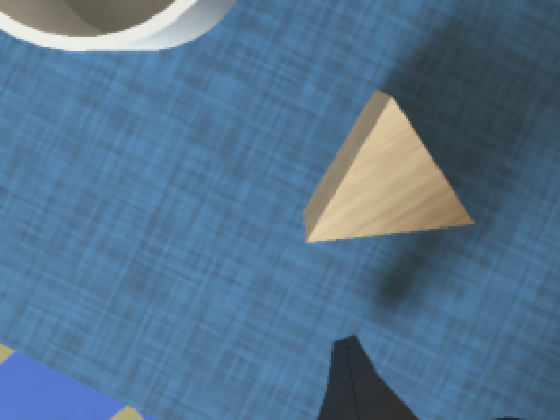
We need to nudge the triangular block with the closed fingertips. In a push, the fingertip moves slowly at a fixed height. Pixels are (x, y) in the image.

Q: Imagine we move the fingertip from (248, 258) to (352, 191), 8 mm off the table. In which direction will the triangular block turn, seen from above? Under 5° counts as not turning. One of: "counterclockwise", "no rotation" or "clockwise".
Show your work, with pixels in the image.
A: In the image, it goes mostly right.
The center of mass is at (381, 175). Projected to the push's height, it's at (377, 169).
The push's line passes through the center of mass.
Pushing right, through the center of mass, slides it with almost no turn.
Answer: no rotation
